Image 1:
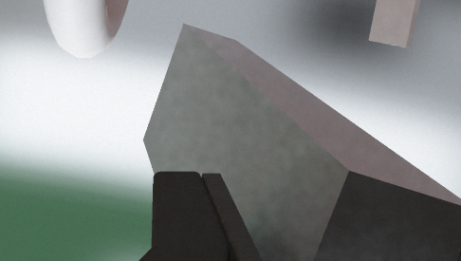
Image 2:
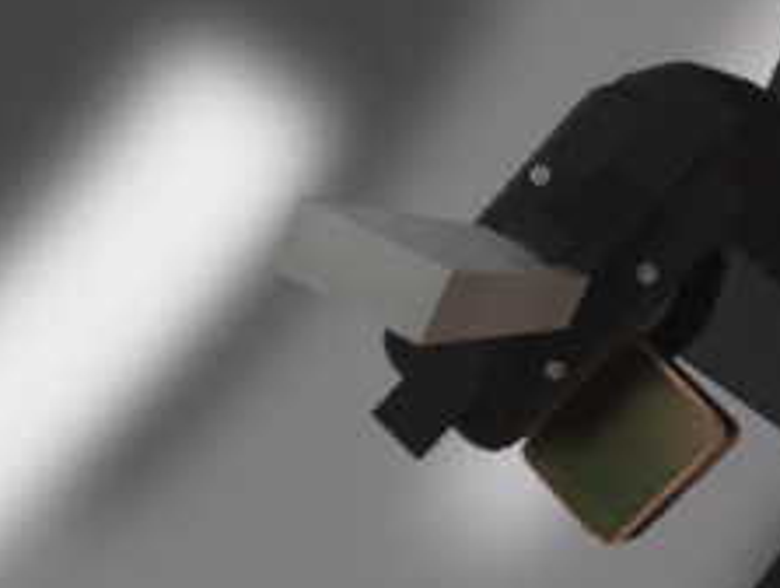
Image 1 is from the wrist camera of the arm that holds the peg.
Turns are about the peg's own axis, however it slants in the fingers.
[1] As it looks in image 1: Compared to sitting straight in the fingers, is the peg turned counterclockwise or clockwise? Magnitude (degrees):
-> Clockwise, 17.9°
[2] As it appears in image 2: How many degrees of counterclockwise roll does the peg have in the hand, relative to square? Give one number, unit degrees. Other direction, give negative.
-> 17.9
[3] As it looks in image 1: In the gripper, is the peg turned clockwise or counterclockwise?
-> Clockwise
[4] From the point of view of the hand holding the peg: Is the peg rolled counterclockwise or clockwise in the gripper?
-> Clockwise
